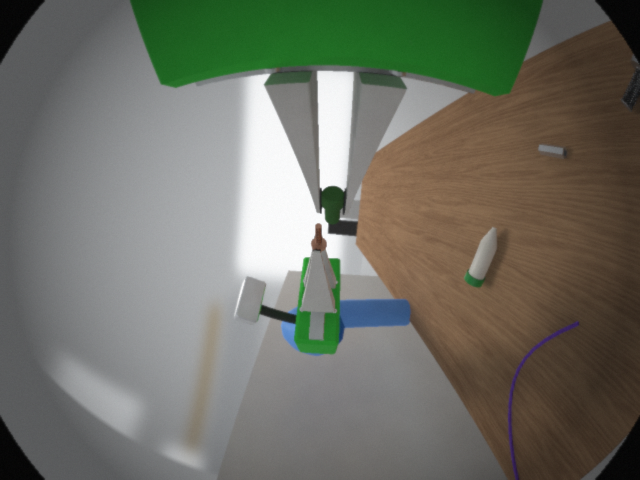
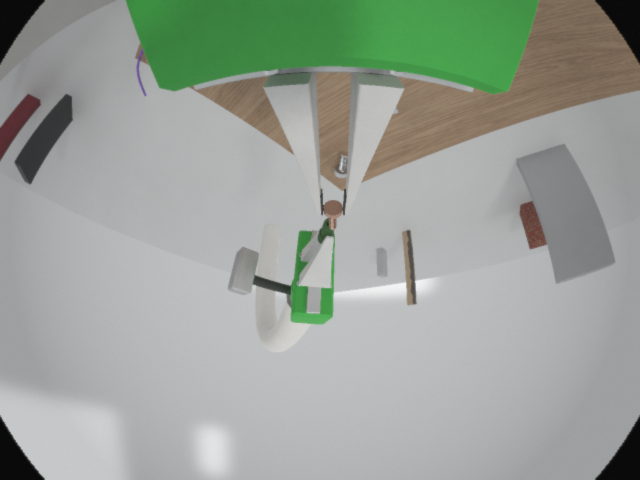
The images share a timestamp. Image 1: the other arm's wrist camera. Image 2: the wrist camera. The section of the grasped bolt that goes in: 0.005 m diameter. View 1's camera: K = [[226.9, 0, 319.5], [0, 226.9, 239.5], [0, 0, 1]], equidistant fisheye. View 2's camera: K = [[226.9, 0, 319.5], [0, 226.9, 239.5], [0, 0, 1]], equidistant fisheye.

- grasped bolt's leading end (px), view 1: (318, 225)
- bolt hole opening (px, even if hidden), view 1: (332, 217)
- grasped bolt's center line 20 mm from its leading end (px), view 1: (318, 243)
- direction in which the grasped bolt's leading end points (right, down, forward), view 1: [-0.01, -0.62, -0.78]
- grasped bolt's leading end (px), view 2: (332, 227)
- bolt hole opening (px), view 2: (329, 223)
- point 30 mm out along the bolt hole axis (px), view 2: (338, 198)
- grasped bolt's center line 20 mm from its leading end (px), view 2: (333, 209)
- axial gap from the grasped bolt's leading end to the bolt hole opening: 10 mm
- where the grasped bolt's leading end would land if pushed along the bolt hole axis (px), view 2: (330, 234)
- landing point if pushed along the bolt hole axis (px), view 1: (317, 217)

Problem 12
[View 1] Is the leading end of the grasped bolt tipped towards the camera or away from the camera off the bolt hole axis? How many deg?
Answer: away, 10.4°

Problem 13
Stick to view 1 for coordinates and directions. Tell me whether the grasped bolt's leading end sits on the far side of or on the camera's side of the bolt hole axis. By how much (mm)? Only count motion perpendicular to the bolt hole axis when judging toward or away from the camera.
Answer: far side, 1 mm

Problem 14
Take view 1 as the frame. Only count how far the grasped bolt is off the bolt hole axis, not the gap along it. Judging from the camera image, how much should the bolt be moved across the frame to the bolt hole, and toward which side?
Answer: 9 mm toward the right

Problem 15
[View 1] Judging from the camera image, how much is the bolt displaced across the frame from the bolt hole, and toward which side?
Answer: 9 mm toward the left
